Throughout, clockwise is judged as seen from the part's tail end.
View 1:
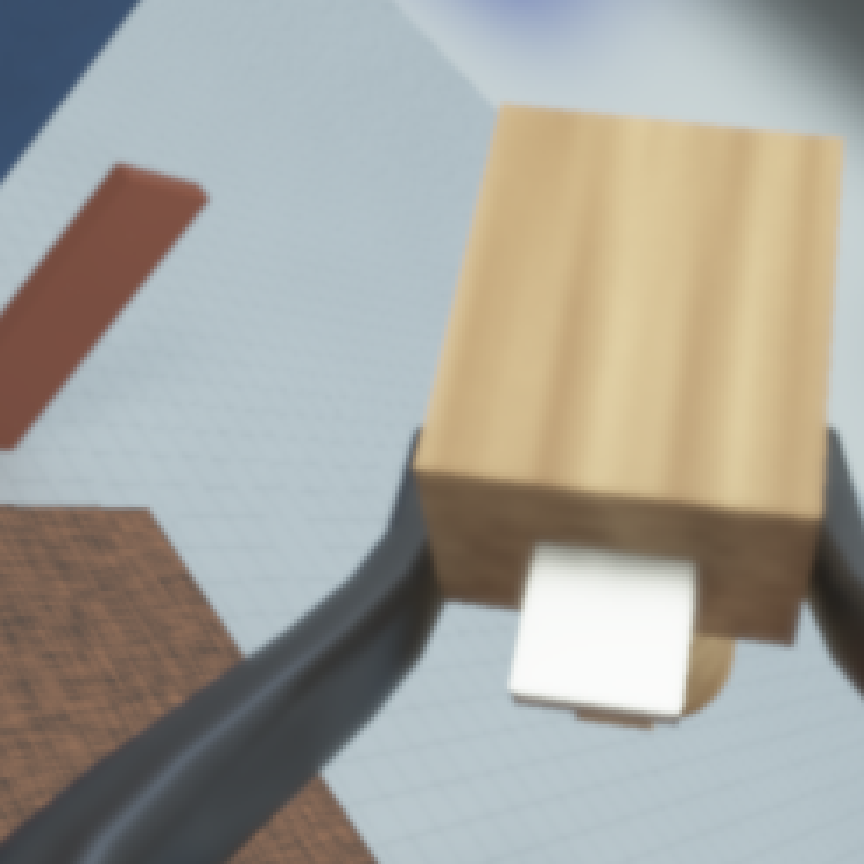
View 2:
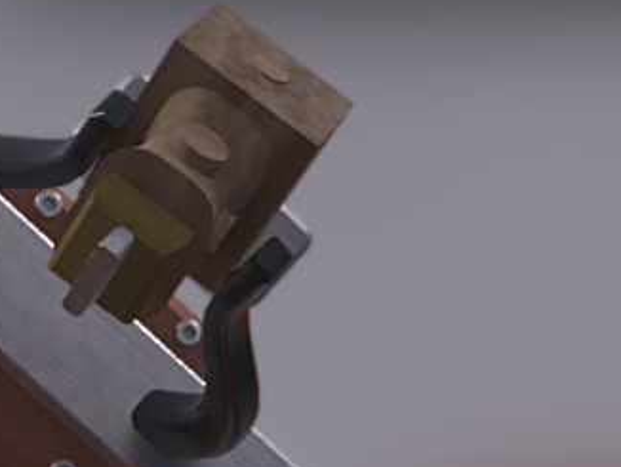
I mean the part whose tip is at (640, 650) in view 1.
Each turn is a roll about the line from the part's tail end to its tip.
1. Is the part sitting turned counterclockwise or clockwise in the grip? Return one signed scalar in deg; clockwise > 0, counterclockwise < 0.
+8

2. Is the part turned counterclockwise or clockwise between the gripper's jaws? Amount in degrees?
Clockwise, 8°

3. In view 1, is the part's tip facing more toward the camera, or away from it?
Away

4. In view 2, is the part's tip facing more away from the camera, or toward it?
Toward
